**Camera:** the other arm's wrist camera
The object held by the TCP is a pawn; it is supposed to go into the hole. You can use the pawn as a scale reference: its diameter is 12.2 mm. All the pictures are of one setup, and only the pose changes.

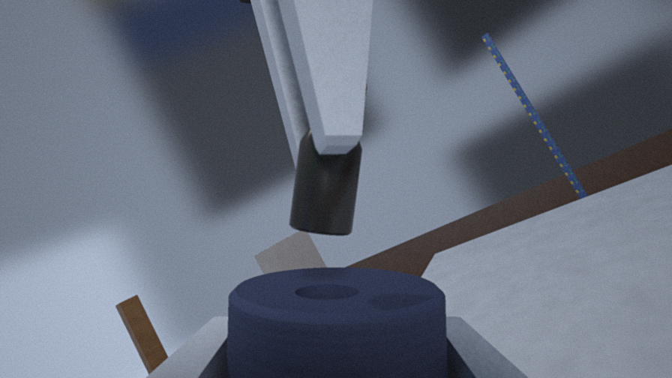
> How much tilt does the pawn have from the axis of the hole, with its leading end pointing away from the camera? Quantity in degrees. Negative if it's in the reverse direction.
4

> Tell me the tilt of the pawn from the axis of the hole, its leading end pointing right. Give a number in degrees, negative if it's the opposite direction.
-7

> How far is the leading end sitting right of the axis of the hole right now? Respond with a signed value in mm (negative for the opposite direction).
-1.3

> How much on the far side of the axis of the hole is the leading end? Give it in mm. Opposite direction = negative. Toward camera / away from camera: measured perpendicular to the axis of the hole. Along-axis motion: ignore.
-2.1

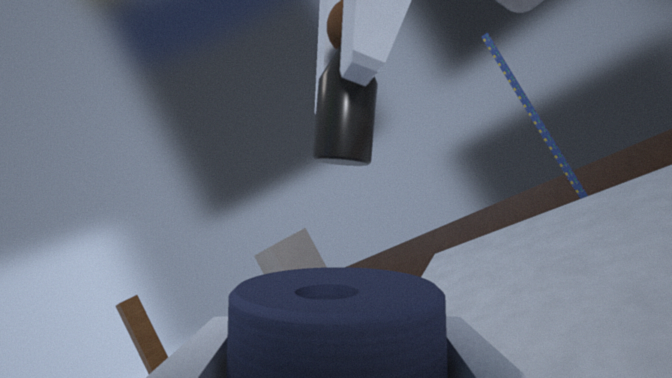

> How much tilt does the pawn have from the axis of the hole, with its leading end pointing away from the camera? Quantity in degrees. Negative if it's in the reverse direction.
4

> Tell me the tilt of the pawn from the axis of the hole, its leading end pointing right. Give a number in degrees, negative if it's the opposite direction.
-5

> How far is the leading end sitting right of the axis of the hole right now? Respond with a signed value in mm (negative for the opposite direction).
2.9

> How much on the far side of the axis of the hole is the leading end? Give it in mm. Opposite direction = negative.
0.7

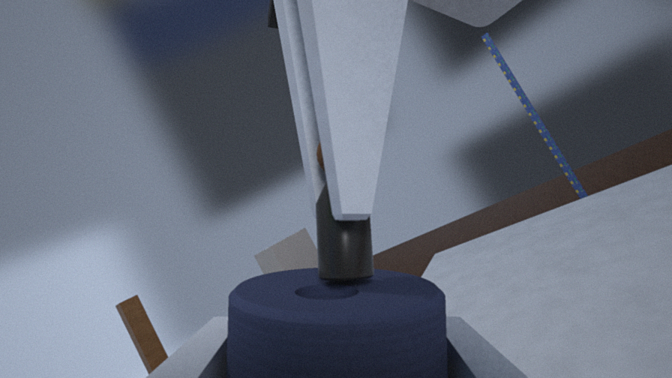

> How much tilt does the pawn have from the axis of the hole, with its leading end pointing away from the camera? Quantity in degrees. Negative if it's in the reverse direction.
-6

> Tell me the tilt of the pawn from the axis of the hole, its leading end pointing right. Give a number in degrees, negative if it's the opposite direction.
3

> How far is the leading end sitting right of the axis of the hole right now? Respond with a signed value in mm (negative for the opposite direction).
4.0

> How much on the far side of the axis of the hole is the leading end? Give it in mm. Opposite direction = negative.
6.8

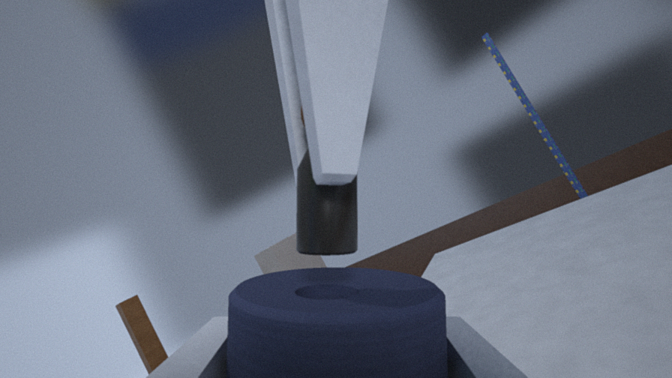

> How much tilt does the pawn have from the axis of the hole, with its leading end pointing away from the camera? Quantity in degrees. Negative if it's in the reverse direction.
0

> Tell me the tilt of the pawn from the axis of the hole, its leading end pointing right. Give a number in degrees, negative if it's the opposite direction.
0

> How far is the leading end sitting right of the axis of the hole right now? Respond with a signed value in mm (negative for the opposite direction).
0.0

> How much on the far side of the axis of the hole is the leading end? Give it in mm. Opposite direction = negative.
0.0

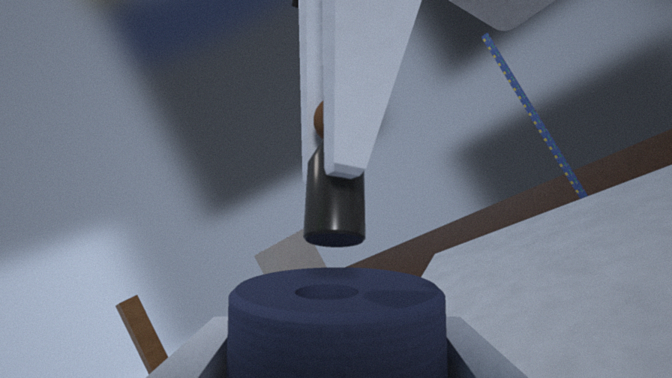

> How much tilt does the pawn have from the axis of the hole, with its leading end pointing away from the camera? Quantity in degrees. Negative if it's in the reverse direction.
-19

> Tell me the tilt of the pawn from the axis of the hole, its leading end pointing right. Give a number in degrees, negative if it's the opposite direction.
-2

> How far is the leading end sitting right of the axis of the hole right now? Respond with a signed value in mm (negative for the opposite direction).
1.4

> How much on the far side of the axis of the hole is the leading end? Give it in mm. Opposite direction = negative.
-1.5

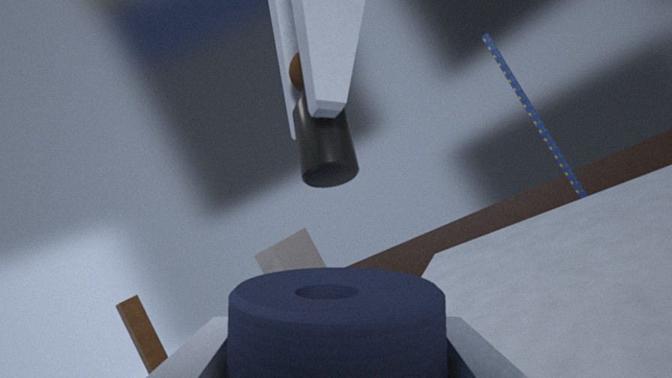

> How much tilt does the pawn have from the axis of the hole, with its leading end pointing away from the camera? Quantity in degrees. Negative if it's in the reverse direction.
-17

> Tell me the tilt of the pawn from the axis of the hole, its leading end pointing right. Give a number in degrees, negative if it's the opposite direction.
10

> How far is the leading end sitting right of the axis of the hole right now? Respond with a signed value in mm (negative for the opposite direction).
0.8

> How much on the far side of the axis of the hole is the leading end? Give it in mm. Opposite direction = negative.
2.1

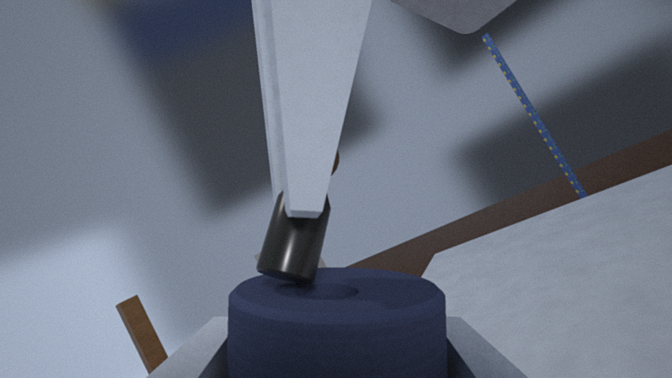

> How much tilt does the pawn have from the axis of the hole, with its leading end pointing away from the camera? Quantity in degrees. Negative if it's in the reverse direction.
-17

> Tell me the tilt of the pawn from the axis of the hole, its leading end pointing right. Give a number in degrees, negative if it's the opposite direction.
-13

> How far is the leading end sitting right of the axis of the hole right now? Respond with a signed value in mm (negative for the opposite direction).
-8.4

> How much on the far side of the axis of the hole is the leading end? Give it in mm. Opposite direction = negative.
2.7
